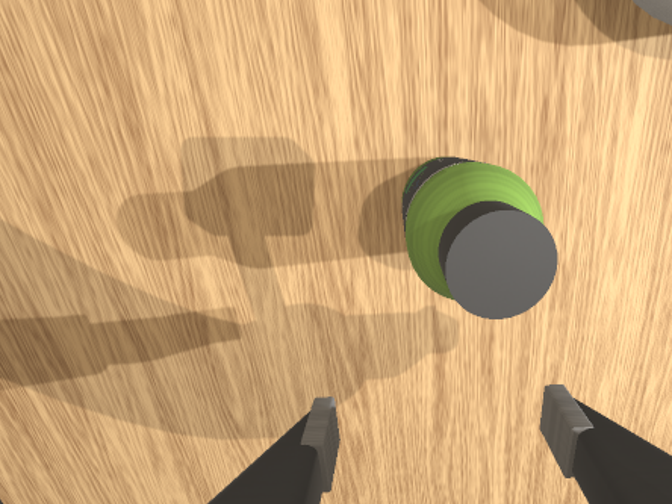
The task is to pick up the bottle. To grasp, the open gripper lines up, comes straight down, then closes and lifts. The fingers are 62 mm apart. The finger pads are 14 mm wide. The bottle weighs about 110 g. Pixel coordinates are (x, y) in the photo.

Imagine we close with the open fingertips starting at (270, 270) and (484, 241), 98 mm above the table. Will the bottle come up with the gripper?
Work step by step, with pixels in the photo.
Way in: a finger hits the bottle at (521, 223).
Answer: No.
